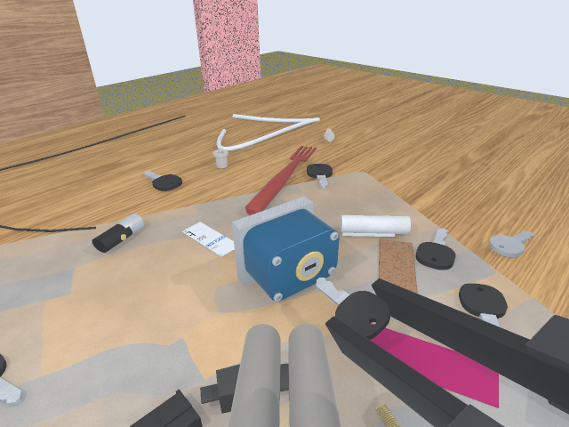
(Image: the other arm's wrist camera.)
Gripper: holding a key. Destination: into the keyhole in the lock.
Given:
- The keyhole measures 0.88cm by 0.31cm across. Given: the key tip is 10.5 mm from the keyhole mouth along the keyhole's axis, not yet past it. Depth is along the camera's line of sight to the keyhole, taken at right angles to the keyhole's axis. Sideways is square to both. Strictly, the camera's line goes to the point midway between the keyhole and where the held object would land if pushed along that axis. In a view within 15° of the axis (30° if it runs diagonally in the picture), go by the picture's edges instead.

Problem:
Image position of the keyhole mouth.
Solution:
[310, 266]
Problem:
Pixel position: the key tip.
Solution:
[318, 280]
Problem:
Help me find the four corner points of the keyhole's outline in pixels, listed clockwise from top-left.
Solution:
[305, 267], [316, 262], [316, 266], [304, 271]
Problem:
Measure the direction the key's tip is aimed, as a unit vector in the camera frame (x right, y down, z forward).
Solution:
[-0.58, -0.38, 0.72]
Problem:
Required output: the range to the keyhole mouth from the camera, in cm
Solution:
24.5 cm
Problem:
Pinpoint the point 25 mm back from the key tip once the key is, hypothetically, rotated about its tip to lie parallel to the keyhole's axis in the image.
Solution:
[346, 305]
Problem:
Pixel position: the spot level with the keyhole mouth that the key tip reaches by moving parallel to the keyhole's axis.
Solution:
[308, 270]
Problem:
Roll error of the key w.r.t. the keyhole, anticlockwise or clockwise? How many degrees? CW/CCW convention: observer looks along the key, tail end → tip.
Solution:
Unclear from this view: probably between 14° anticlockwise and 43° anticlockwise. A closer look or another angle would help.
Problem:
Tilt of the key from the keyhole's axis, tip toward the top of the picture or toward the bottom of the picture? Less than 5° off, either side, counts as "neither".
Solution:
neither
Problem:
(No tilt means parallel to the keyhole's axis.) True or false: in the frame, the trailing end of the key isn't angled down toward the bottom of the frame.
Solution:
True
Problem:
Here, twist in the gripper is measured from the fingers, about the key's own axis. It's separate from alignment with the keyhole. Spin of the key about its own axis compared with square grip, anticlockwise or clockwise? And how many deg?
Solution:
Can't tell exactly from this view: somewhere between 21° clockwise and 8° anticlockwise. I'd look again from closer, or from another side.
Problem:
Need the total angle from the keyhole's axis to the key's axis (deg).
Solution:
4
